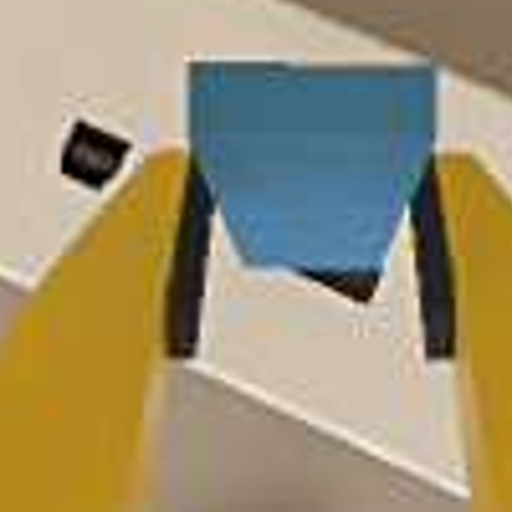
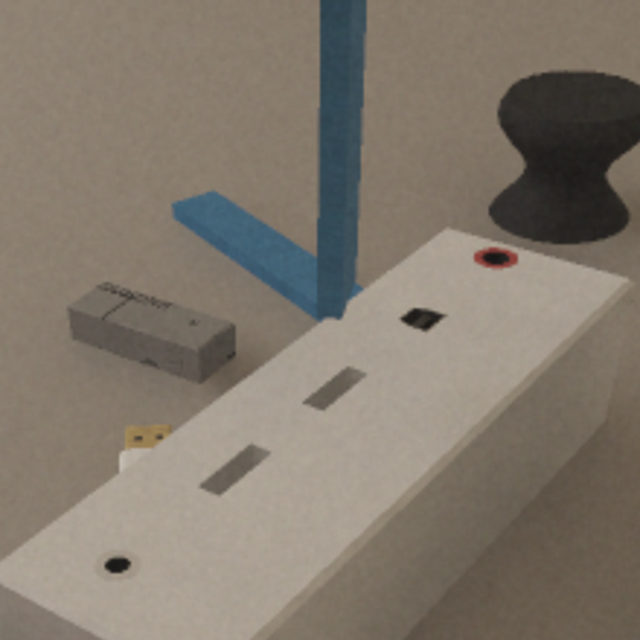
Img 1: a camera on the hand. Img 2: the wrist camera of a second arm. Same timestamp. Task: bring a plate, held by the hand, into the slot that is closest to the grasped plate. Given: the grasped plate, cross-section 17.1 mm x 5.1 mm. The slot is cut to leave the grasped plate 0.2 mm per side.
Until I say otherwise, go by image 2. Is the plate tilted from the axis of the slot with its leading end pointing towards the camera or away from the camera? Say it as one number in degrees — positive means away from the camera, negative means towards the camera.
0
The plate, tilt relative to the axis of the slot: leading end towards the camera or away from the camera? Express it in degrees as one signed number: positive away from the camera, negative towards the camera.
0
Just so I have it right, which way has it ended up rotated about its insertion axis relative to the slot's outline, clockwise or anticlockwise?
Anticlockwise
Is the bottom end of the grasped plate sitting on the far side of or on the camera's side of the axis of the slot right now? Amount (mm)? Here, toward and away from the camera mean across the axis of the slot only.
Far side, 1.0 mm
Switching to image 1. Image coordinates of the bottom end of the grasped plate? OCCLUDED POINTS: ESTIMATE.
(311, 248)
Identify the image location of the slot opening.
(318, 261)
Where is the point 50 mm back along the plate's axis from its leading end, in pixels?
(311, 193)
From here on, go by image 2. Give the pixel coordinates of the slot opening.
(335, 388)
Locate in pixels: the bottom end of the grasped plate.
(336, 298)
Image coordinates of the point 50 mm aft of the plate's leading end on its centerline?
(343, 28)
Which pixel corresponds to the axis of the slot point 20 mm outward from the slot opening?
(337, 302)
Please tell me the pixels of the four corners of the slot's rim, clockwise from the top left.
(301, 403), (347, 366), (368, 373), (323, 411)
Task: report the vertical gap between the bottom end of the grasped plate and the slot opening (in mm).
20.3 mm
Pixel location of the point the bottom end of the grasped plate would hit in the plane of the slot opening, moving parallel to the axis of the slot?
(334, 385)
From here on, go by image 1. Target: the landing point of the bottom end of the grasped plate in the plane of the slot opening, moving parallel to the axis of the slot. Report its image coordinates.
(311, 264)
